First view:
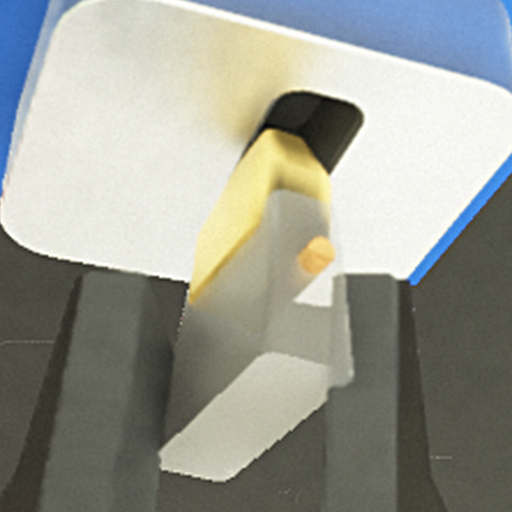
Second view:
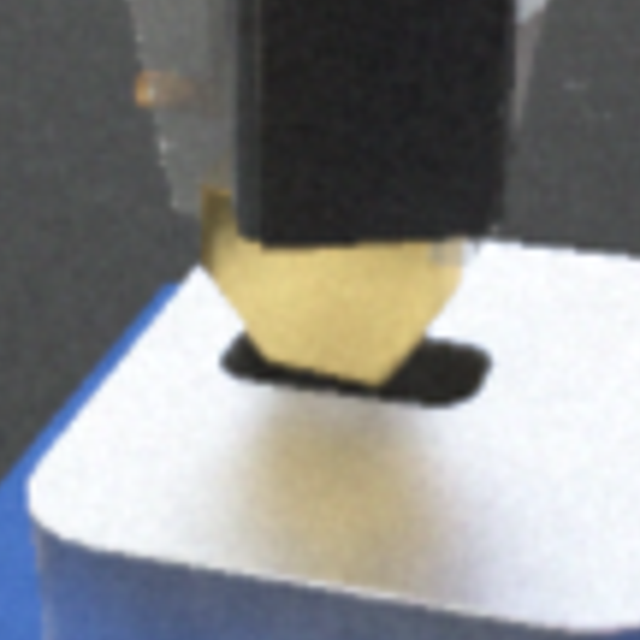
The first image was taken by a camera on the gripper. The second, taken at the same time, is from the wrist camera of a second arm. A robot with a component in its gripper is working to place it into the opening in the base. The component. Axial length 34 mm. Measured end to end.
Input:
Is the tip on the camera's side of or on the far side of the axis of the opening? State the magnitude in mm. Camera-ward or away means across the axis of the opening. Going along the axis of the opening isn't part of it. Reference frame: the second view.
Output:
camera's side, 3.3 mm

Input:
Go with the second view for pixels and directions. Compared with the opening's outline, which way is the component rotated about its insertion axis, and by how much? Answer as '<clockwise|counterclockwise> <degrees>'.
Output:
clockwise 5.7

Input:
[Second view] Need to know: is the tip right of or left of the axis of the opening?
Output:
left

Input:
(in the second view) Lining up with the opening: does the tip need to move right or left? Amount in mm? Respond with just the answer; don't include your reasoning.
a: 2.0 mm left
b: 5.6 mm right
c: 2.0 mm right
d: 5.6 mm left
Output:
c

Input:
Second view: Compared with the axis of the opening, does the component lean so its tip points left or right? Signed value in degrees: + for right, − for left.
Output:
-1.3

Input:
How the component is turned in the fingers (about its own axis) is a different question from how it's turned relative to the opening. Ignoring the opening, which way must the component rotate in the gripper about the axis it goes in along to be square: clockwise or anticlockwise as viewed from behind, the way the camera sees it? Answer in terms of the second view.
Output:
anticlockwise

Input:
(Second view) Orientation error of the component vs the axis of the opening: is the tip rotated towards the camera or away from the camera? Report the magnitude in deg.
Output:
away, 3.4°
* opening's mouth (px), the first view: (294, 153)
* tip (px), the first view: (267, 159)
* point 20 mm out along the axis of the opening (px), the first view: (294, 292)
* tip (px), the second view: (331, 354)
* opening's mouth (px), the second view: (354, 361)
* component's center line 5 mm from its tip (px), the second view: (331, 304)
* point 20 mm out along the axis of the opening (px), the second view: (350, 151)
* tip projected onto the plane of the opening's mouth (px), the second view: (332, 380)
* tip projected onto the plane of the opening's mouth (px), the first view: (268, 142)

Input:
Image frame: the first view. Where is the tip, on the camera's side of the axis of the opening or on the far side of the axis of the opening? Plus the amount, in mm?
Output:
camera's side, 2.1 mm
